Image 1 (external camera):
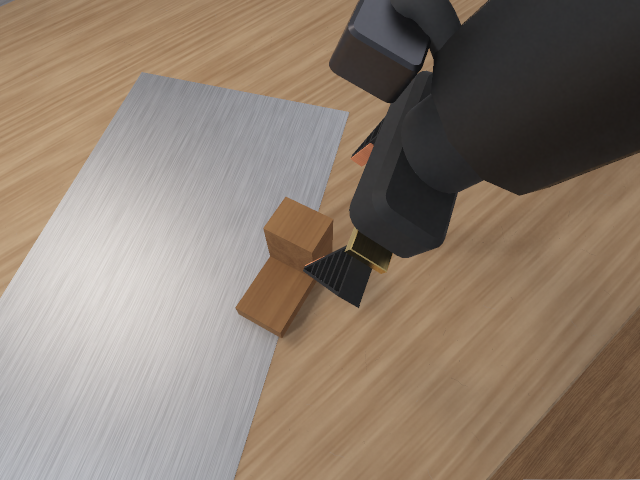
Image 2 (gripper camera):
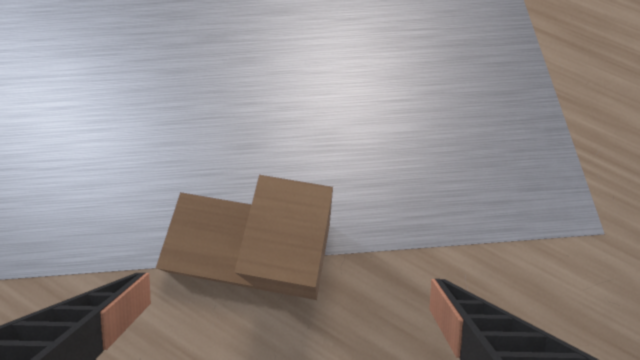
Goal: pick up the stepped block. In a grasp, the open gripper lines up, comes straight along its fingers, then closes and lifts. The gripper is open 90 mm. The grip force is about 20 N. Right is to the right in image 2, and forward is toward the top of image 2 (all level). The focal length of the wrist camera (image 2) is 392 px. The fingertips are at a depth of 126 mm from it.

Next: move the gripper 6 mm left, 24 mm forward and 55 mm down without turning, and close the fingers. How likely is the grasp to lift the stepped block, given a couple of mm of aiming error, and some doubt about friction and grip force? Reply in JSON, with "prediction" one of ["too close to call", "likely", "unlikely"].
{"prediction": "likely"}

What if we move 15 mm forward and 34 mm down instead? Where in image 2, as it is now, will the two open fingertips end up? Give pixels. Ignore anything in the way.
[189, 259] and [405, 264]

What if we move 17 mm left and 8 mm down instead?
[111, 290] and [374, 296]

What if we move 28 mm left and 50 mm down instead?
[132, 300] and [336, 304]

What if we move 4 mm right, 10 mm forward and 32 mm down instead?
[197, 270] and [417, 275]

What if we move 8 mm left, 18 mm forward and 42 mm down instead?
[176, 256] and [381, 261]
